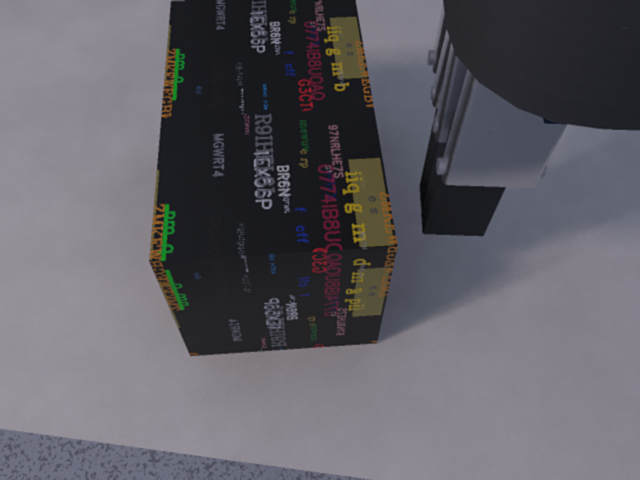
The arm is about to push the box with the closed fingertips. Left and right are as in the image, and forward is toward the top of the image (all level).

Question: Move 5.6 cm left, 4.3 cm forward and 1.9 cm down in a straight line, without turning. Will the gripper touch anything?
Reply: Yes.
